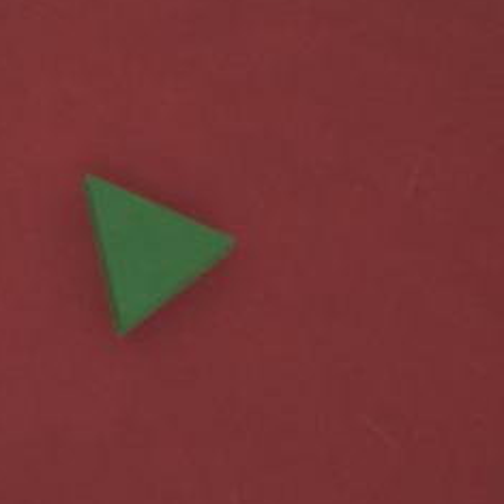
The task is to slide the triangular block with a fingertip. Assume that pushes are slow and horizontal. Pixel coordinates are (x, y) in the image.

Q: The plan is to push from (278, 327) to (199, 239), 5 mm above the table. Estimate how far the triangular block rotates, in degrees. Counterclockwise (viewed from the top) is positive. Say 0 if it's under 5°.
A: 24
